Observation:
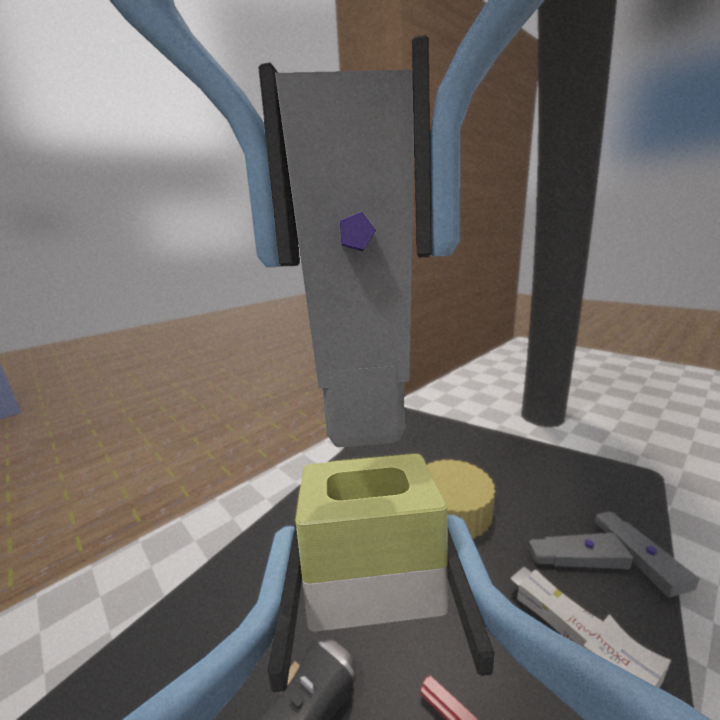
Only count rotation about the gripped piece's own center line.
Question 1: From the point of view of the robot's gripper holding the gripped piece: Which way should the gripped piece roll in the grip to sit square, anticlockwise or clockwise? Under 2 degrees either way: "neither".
Clockwise
